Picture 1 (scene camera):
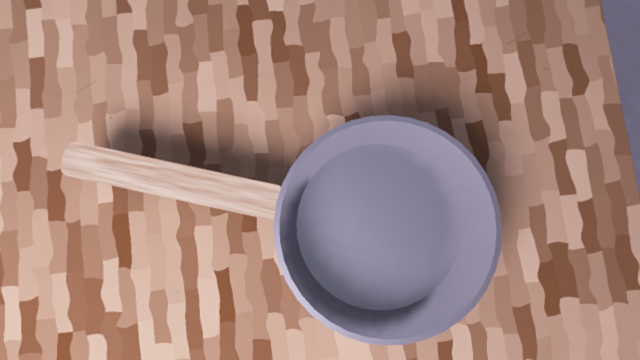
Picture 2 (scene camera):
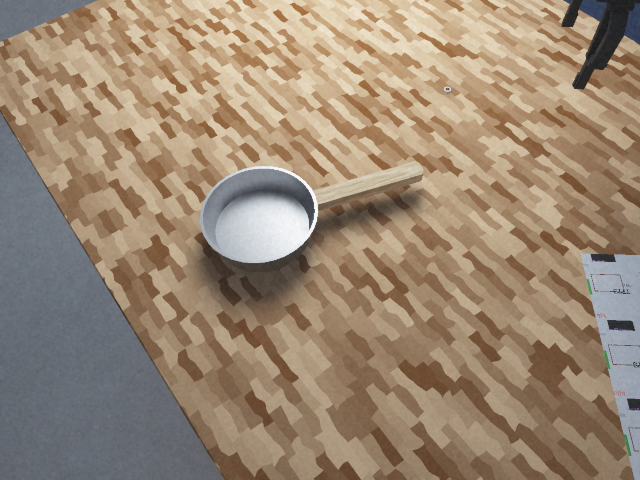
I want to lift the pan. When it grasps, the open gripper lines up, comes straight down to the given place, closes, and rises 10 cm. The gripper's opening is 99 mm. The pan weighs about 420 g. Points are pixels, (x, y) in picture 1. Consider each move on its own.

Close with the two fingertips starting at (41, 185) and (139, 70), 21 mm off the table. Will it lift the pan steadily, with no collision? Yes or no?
No

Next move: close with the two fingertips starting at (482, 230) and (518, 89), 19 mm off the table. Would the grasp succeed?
No
